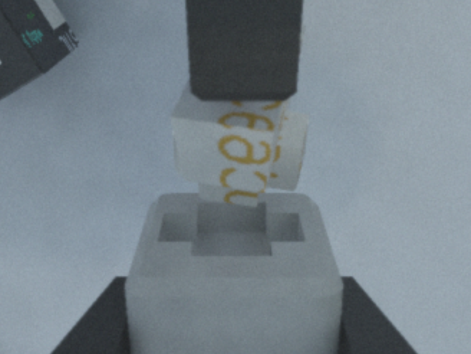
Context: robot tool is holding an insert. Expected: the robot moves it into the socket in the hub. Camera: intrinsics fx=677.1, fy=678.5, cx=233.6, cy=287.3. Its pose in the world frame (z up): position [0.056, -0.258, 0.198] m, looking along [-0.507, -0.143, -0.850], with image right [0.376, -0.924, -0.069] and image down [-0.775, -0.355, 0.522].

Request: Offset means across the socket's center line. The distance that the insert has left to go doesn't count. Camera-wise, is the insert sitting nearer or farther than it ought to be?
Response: farther

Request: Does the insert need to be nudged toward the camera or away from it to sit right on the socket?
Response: Toward it

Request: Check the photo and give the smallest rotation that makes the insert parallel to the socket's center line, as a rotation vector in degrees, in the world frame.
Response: [-8, 19, 3]

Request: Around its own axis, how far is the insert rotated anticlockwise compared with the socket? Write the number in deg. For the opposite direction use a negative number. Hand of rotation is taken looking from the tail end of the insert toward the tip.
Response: -12

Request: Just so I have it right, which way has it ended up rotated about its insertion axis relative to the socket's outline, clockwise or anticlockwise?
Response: Clockwise

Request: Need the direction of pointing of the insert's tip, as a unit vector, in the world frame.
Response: [-0.90, -0.32, -0.28]

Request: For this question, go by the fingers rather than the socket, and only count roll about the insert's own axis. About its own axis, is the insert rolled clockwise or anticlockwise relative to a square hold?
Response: clockwise

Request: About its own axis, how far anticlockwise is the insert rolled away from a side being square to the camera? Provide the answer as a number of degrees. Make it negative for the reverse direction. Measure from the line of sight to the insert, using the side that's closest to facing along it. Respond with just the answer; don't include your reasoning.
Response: -11

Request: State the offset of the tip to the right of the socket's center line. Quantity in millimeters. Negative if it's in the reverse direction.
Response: 1.6

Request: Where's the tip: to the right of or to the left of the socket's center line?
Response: right

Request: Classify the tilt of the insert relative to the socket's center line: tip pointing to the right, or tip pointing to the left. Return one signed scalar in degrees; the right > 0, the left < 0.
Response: -1

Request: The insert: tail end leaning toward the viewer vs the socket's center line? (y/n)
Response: yes

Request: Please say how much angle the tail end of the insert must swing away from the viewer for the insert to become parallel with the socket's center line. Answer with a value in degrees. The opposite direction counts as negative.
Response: 21

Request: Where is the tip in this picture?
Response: (240, 166)

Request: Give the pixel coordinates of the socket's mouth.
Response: (231, 226)

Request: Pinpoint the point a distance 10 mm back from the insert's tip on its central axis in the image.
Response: (242, 118)

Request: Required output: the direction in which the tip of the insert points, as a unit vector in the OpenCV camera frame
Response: [-0.02, 0.67, 0.74]

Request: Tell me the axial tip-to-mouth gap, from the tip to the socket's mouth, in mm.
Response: 8.5

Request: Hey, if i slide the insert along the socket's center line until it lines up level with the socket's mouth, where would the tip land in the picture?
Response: (240, 210)
